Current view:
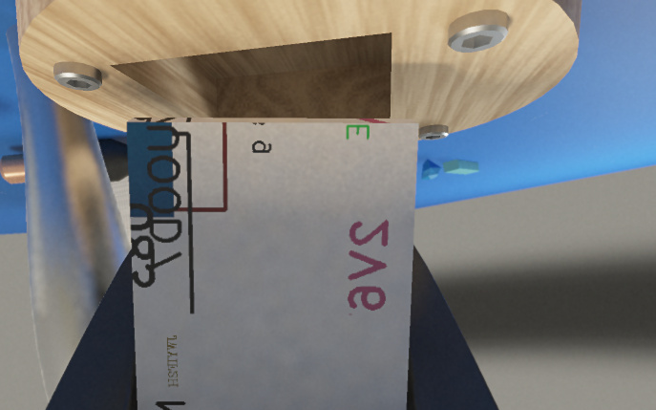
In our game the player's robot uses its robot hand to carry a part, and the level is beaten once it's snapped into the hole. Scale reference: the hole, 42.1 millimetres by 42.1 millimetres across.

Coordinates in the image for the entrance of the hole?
(276, 97)
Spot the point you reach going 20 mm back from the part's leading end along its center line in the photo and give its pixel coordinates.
(274, 252)
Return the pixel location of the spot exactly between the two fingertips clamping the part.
(274, 242)
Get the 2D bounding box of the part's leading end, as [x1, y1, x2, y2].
[134, 117, 411, 165]
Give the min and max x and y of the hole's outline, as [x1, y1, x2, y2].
[109, 32, 392, 131]
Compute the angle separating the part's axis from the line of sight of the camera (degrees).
79
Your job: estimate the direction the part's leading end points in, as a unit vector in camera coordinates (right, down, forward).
[0.00, -0.99, -0.12]
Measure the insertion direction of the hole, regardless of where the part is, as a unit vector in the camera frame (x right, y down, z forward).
[0.00, -0.99, -0.12]
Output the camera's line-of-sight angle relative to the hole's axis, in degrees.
73
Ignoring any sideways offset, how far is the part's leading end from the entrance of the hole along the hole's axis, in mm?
9.4 mm
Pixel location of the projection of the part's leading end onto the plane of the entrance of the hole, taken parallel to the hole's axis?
(274, 95)
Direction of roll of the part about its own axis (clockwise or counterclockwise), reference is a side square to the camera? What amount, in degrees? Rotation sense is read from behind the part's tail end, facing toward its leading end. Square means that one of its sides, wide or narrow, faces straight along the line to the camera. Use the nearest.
1 degree counterclockwise
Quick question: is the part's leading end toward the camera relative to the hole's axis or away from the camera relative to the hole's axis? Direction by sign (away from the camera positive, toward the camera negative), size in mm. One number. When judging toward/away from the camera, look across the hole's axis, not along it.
-1.3
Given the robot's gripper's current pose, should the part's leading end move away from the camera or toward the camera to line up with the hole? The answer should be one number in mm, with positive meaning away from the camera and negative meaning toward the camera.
1.3
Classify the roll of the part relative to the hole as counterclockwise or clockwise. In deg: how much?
14 degrees clockwise
